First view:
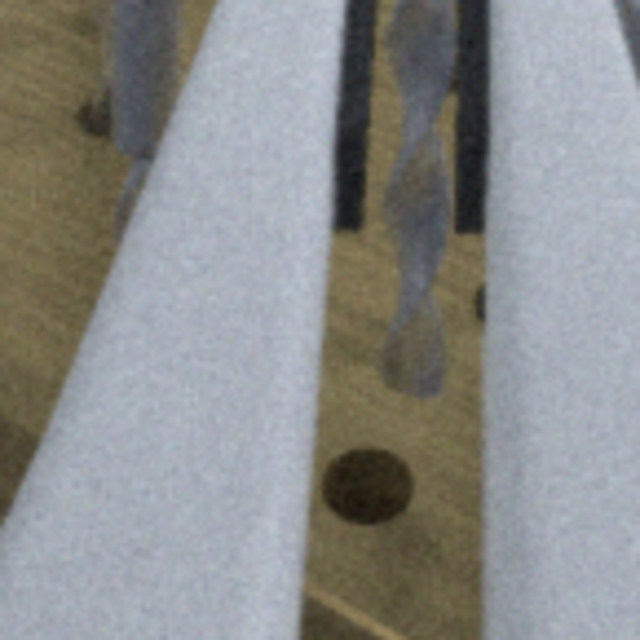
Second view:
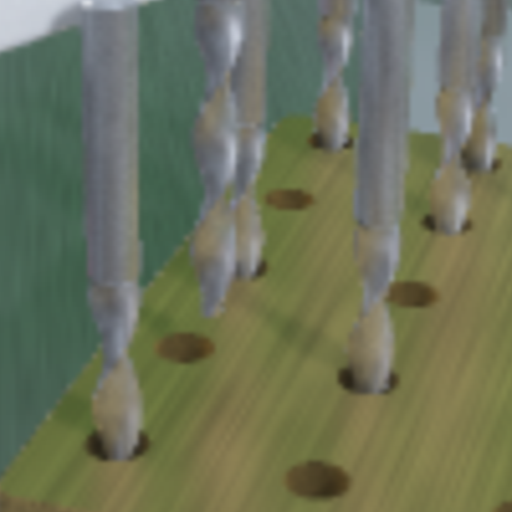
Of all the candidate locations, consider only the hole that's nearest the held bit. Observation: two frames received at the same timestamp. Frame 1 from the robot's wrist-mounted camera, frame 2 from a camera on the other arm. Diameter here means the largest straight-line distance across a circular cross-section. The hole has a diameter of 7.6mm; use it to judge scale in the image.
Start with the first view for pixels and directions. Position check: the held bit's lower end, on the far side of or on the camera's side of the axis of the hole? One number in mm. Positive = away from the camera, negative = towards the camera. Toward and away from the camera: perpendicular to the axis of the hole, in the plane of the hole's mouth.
2.8
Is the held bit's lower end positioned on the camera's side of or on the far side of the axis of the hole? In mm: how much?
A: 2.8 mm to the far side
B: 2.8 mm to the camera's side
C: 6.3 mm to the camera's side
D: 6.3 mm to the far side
A
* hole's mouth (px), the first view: (367, 485)
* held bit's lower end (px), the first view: (412, 383)
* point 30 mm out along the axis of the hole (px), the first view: (380, 154)
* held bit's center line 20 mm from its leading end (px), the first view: (417, 162)
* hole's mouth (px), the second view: (184, 347)
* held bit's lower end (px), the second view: (212, 308)
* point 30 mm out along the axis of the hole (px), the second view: (184, 125)
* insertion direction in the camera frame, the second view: [-0.02, 0.82, 0.57]
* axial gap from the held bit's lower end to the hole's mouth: 7.0 mm
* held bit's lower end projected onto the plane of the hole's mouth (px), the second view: (212, 358)
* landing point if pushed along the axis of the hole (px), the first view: (408, 458)
